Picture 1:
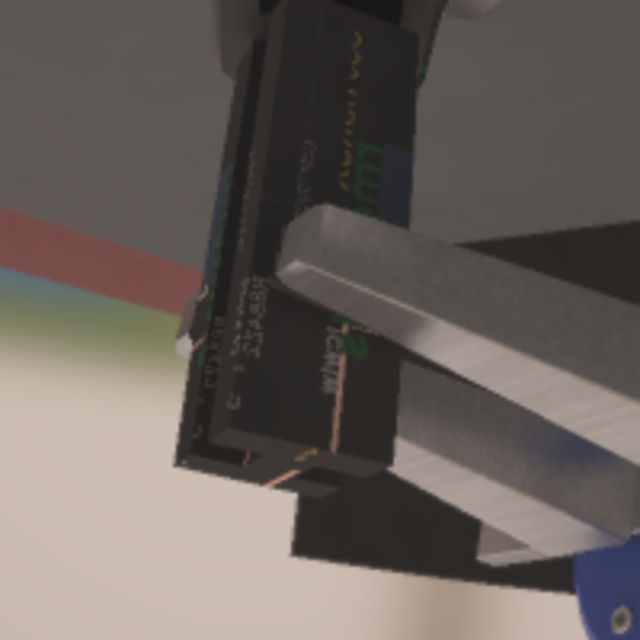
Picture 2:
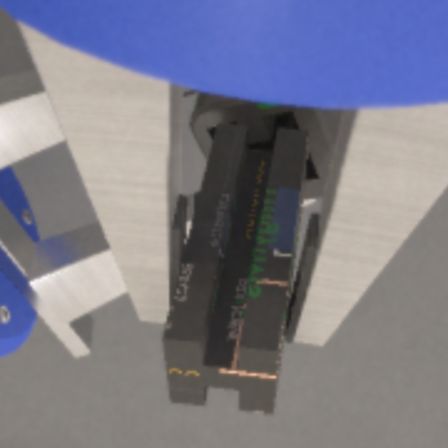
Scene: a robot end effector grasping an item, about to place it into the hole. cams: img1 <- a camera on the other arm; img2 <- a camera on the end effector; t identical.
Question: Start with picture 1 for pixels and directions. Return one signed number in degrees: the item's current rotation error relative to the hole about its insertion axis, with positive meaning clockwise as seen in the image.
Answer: 21
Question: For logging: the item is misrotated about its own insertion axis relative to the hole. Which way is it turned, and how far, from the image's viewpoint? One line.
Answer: clockwise 21 degrees
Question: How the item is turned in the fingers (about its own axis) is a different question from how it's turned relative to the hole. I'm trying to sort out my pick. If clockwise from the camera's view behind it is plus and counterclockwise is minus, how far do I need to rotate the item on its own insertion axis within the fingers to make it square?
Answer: 5°
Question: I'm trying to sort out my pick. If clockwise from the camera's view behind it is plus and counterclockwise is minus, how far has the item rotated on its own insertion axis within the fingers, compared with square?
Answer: -5°
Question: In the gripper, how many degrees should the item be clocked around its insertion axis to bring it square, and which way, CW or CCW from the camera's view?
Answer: 5° CW
